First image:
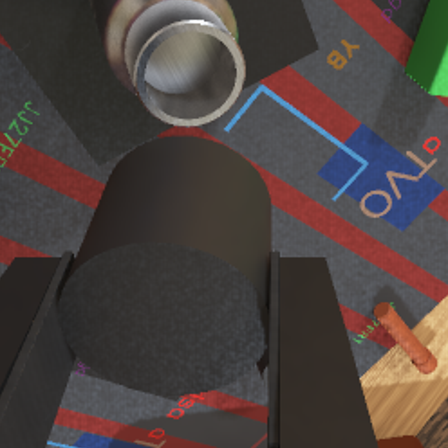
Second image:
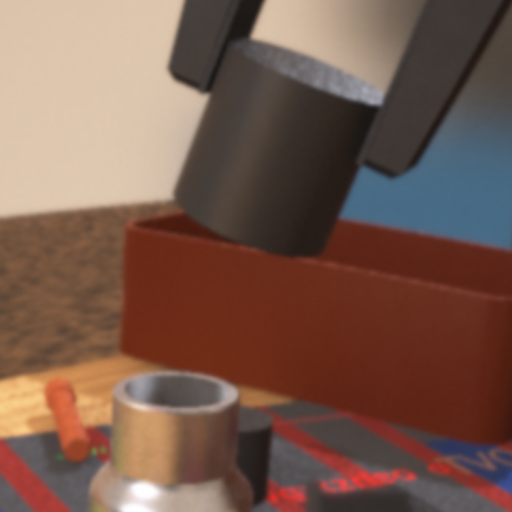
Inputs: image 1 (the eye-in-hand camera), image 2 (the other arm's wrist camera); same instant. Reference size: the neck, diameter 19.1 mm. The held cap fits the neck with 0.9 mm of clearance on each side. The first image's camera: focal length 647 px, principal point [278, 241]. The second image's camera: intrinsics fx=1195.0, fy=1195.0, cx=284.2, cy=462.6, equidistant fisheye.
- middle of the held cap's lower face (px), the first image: [189, 209]
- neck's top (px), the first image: [191, 77]
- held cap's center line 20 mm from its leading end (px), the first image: [170, 300]
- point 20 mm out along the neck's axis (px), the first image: [220, 132]
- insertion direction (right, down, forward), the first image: [-0.31, -0.59, 0.74]
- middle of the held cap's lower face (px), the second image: [248, 220]
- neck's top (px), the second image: [176, 390]
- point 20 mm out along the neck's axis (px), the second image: [184, 258]
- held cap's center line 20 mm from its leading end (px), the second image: [298, 97]
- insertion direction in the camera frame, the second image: [-0.08, 0.93, 0.36]
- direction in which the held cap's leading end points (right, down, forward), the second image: [-0.36, 0.81, 0.45]
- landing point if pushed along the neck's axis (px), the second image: [237, 381]
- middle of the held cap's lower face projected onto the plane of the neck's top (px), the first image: [159, 129]
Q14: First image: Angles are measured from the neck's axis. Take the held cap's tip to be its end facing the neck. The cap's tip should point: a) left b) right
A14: a
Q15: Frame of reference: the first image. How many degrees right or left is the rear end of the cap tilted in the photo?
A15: 17° left.
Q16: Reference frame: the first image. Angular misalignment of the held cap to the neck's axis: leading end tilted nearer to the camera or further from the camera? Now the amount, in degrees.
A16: further, 7 degrees
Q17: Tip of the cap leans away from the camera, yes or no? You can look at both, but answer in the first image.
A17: Yes
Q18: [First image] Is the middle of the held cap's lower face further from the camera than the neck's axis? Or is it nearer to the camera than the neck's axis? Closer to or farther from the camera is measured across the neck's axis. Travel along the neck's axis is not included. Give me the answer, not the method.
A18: further
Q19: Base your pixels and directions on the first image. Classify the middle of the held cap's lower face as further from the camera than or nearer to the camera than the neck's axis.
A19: further
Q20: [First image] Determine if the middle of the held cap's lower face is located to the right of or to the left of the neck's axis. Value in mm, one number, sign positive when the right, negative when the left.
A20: -9
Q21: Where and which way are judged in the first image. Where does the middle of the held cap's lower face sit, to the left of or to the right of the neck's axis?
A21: left
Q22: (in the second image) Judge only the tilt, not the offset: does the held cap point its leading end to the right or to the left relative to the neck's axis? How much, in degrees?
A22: left, 16 degrees
